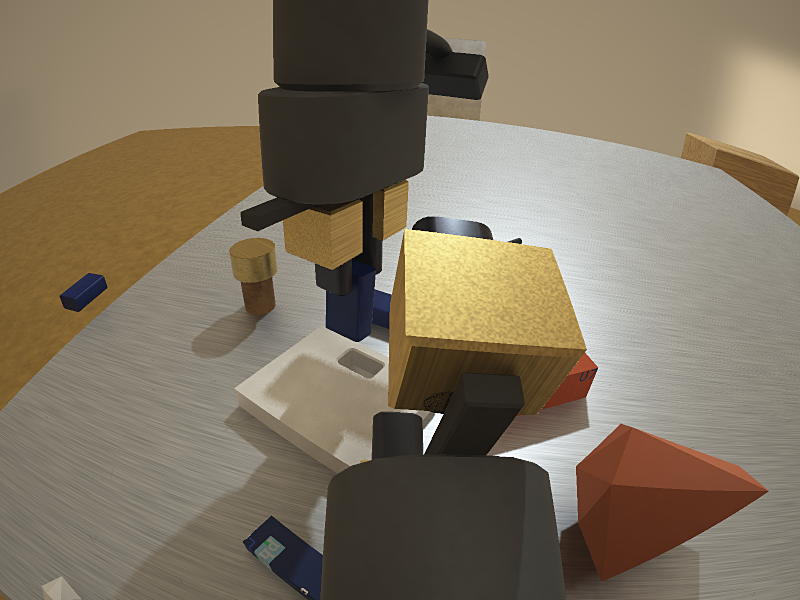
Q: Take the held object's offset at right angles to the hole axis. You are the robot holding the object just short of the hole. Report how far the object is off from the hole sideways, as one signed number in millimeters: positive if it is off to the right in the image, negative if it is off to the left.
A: -6.0 mm

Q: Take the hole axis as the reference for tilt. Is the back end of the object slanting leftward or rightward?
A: It slants rightward.

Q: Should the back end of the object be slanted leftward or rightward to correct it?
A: It should be slanted leftward.

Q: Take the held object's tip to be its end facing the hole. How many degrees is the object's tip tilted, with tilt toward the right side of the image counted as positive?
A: -4°

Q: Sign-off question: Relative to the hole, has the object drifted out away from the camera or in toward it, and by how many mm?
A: Out away from the camera, 3.3 mm

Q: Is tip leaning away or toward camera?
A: toward

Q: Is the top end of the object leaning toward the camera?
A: No
